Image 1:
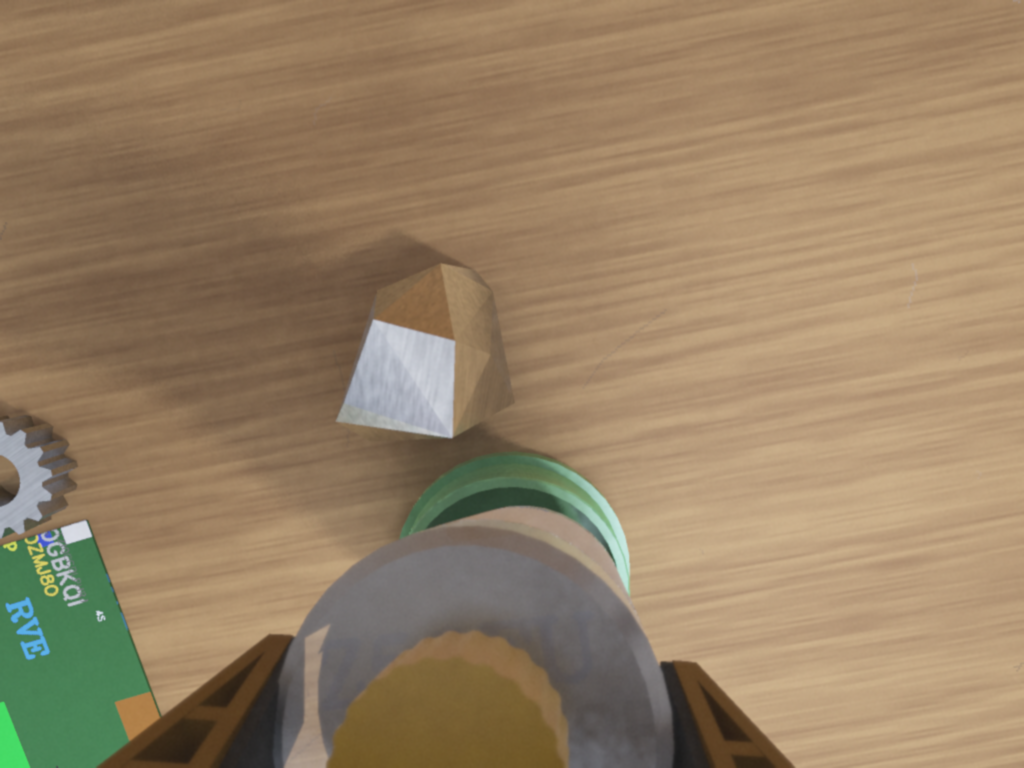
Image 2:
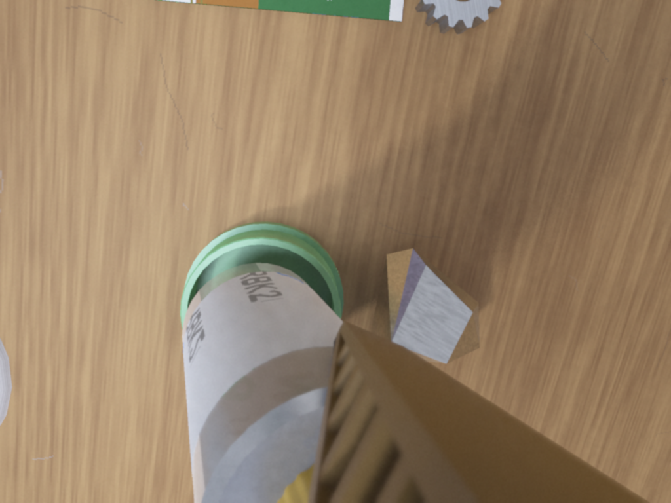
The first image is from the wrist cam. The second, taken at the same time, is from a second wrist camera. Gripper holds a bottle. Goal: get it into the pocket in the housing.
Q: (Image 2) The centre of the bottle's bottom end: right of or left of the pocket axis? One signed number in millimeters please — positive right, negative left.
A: -1.6

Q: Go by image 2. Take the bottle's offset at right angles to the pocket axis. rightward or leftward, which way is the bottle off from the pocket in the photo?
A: leftward

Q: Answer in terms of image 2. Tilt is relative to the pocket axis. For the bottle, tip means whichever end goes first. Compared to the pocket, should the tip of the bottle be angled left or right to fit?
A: Right.

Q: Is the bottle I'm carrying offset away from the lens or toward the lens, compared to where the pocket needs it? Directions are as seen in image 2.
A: It's offset away from the lens.

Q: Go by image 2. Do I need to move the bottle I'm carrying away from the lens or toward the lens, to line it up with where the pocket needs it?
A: I need to move it toward the lens.
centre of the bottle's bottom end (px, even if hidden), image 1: [523, 608]
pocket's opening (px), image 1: [511, 592]
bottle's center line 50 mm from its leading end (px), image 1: [498, 664]
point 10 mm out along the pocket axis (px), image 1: [511, 611]
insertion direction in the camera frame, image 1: [0.01, -0.11, 0.99]
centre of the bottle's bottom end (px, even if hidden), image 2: [254, 327]
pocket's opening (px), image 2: [261, 315]
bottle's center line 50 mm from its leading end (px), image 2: [291, 409]
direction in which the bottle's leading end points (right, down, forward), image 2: [-0.33, -0.23, 0.92]
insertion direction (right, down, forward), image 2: [-0.07, -0.23, 0.97]
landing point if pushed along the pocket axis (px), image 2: [255, 321]
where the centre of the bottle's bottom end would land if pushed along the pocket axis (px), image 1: [523, 598]

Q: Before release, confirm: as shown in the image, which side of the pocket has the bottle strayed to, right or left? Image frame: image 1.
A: Right

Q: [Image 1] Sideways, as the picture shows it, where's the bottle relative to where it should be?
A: Too far right
